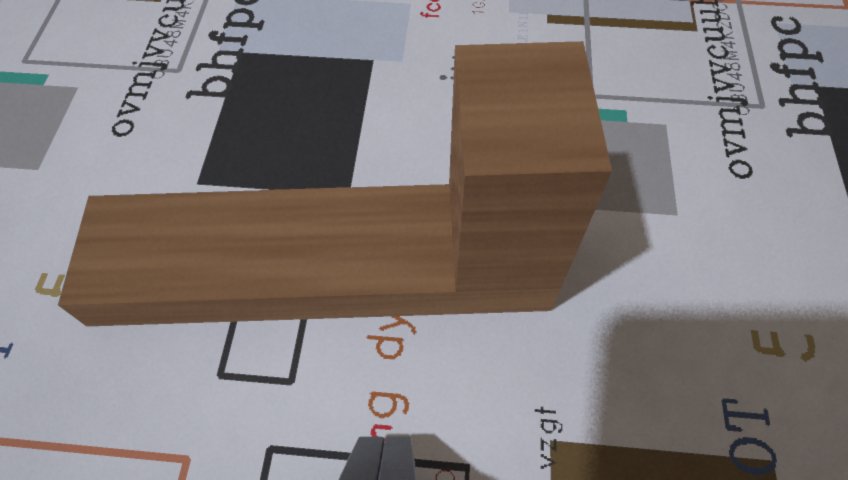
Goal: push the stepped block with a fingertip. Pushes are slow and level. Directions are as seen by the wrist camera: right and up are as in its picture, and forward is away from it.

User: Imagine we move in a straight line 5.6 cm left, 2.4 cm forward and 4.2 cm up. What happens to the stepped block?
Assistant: It slides, and turns clockwise by about 15° (seen from above).
